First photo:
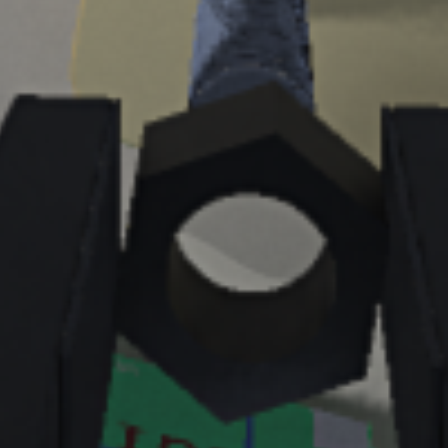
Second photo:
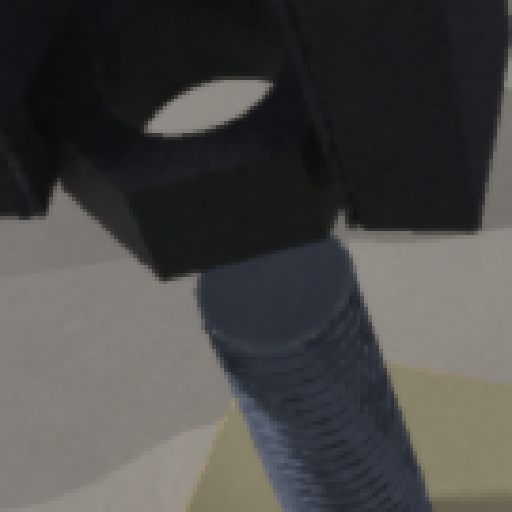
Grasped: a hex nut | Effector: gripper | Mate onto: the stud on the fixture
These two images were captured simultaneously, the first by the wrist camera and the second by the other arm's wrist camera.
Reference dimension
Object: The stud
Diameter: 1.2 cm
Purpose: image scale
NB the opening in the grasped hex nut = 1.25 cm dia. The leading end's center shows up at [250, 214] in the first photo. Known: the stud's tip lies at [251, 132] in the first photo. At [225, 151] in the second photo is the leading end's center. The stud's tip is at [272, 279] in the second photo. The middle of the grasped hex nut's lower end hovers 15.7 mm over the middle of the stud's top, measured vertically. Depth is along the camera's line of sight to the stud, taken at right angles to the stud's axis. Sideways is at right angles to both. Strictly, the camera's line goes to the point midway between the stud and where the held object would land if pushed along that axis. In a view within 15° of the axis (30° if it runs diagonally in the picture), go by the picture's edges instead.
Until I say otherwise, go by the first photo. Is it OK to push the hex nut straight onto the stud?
Yes. It's lined up and straight, so push it straight on.

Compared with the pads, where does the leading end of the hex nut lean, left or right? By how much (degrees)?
Right, 0.1 deg
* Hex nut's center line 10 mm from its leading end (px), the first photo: [250, 277]
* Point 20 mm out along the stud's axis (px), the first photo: [250, 241]
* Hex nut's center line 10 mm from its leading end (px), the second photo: [190, 58]
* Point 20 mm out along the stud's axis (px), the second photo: [210, 112]
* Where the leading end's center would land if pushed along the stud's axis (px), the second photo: [272, 278]
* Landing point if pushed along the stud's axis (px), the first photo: [251, 131]

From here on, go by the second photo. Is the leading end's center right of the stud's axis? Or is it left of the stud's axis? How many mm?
0 mm
